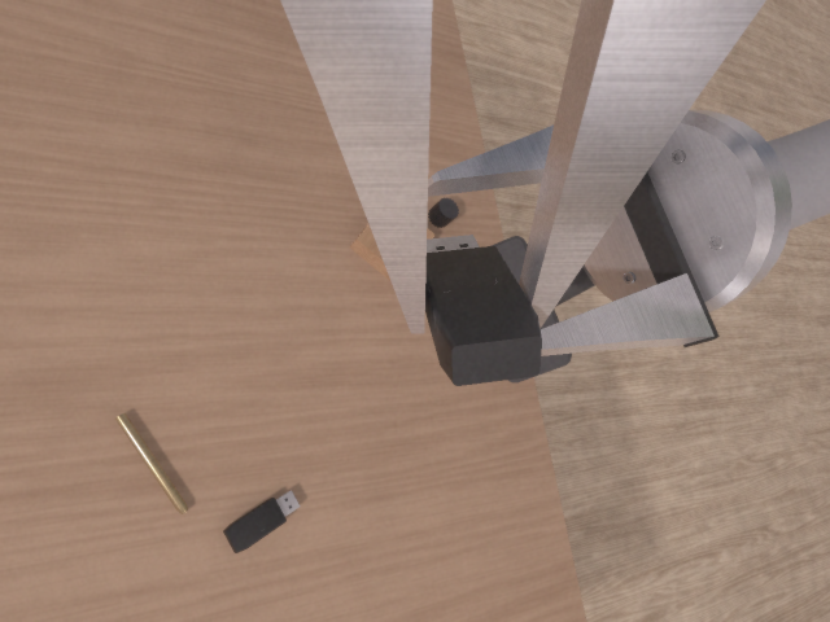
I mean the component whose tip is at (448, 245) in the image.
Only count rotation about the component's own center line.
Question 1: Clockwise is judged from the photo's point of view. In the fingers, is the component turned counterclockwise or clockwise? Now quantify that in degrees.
3° counterclockwise
